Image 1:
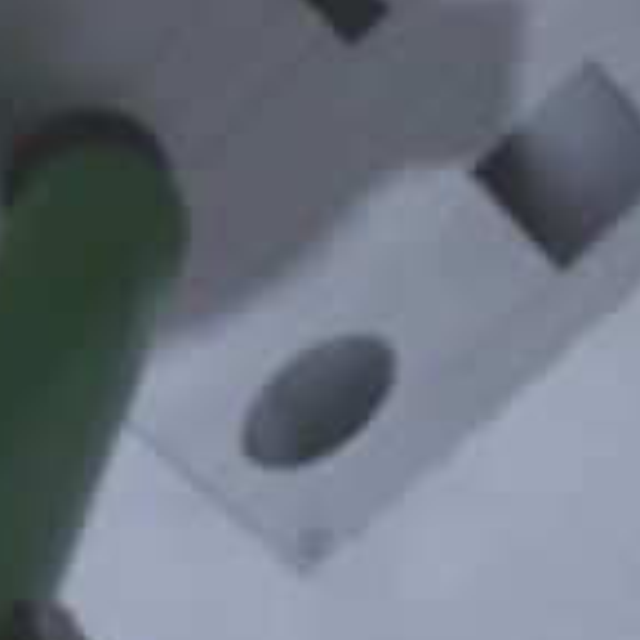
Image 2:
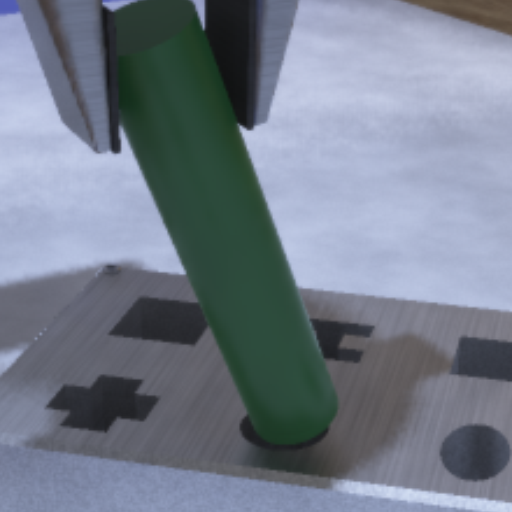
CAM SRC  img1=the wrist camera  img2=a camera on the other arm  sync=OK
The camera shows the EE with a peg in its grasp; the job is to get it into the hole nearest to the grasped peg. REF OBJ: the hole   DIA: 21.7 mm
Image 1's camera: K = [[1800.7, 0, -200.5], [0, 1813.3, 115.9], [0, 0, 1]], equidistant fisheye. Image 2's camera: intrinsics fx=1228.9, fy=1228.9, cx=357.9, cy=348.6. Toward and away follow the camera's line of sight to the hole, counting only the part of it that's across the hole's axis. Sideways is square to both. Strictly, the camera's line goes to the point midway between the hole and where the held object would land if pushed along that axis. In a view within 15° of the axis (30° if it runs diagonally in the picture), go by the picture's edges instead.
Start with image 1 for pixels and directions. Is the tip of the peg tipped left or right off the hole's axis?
Right

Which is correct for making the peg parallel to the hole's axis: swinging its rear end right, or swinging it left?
Right

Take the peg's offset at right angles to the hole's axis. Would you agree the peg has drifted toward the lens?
No

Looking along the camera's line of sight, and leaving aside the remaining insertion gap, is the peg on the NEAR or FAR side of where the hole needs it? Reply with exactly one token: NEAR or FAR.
FAR

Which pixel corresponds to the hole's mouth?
[86, 188]

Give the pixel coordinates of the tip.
[104, 225]

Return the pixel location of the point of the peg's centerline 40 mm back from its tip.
[22, 406]

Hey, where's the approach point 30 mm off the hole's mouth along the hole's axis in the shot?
[124, 303]

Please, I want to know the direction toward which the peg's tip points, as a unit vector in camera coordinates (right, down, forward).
[0.36, -0.42, 0.84]

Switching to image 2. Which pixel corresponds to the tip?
[295, 411]

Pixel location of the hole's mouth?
[284, 426]

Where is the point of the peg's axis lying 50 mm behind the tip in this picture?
[231, 251]

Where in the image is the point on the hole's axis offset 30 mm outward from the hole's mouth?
[284, 315]

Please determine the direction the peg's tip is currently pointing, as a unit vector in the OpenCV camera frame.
[0.24, 0.71, 0.66]

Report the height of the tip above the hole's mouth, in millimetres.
5.1 mm

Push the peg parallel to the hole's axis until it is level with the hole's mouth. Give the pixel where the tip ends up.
[295, 429]

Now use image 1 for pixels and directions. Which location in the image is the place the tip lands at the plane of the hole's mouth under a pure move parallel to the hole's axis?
[98, 207]
